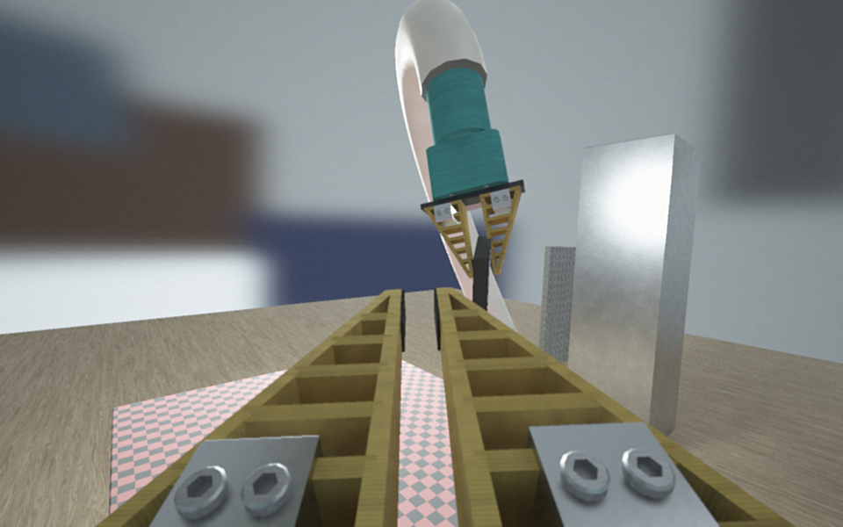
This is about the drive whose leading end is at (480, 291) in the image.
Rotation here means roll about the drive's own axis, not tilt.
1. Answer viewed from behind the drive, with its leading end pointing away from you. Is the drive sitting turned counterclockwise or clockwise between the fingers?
Counterclockwise
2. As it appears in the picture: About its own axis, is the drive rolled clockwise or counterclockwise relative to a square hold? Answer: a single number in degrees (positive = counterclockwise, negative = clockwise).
-14
